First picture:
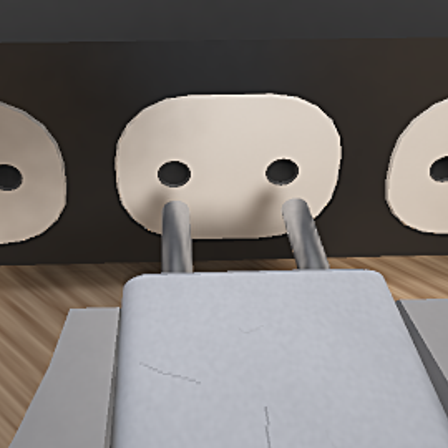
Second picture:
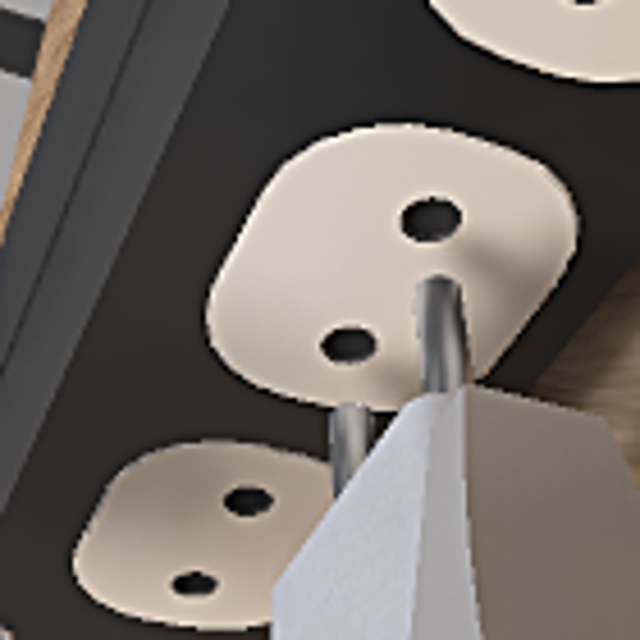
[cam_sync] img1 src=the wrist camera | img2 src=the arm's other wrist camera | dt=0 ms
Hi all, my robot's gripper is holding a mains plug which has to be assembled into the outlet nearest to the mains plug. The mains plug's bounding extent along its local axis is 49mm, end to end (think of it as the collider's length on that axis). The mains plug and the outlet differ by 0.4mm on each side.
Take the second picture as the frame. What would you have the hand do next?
It's lined up and straight, so slide it straight in.
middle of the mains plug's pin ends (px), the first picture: (235, 207)
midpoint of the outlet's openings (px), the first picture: (228, 173)
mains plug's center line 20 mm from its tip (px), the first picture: (254, 320)
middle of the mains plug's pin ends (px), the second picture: (391, 353)
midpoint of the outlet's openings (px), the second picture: (388, 285)
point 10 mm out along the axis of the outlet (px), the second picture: (395, 363)
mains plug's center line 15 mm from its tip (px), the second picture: (403, 484)
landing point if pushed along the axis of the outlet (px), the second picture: (385, 284)
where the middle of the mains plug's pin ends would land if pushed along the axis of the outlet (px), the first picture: (228, 171)
